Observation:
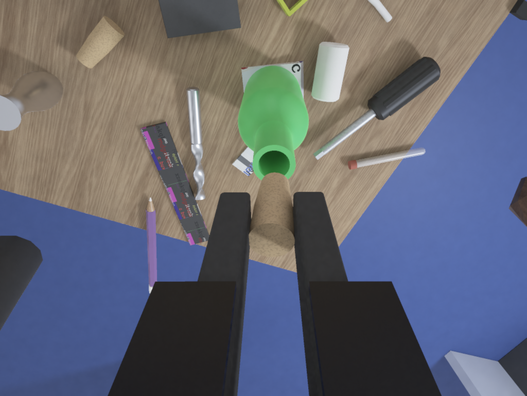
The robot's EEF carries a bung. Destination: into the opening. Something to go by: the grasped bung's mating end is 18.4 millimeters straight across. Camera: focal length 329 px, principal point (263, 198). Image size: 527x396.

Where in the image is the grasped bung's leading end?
(275, 184)

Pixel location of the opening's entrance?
(274, 165)

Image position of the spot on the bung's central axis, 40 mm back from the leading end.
(271, 238)

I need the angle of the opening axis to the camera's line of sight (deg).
26°

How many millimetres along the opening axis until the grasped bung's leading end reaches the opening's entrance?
29 mm

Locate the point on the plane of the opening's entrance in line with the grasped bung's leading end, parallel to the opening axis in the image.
(274, 159)

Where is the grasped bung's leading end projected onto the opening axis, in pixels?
(274, 190)

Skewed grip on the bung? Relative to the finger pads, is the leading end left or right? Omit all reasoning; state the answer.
Right

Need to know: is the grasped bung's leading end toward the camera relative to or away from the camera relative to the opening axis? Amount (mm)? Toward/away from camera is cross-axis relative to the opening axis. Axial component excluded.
Toward, 3 mm

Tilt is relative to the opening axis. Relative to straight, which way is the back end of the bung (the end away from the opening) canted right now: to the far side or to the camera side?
Far side

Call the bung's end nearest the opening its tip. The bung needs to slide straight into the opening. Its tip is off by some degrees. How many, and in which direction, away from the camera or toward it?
5 degrees, toward the camera.

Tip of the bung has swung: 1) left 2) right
2

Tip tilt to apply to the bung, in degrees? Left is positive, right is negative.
+3°
